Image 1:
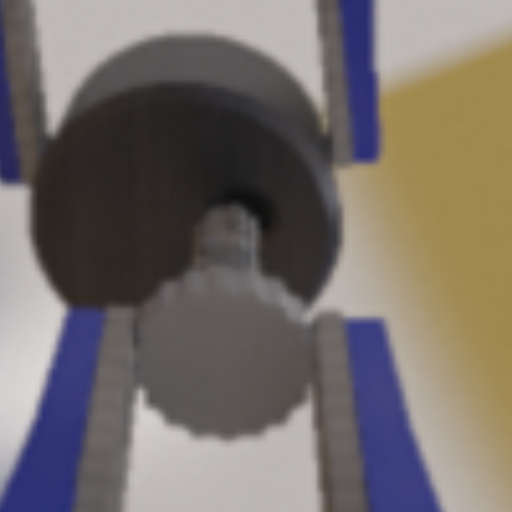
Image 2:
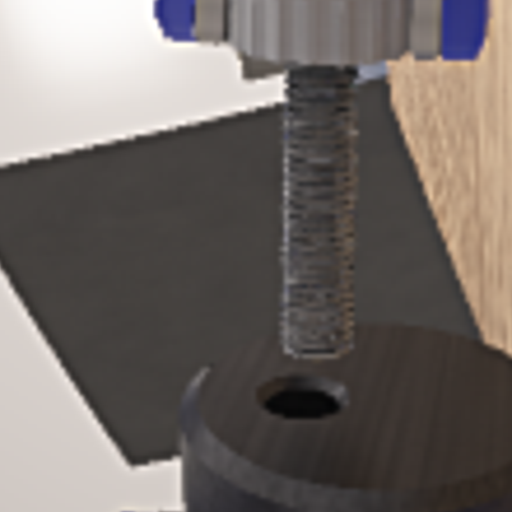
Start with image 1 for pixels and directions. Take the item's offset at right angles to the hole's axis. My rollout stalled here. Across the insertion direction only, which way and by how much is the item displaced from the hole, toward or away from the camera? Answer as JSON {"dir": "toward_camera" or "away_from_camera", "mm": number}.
{"dir": "toward_camera", "mm": 1.2}

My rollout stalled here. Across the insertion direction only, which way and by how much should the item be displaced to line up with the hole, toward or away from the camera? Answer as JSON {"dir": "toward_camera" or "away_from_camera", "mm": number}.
{"dir": "away_from_camera", "mm": 1.2}

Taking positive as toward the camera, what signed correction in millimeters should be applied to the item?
-1.2 mm

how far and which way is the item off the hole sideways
1.4 mm left

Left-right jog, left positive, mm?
-1.4 mm
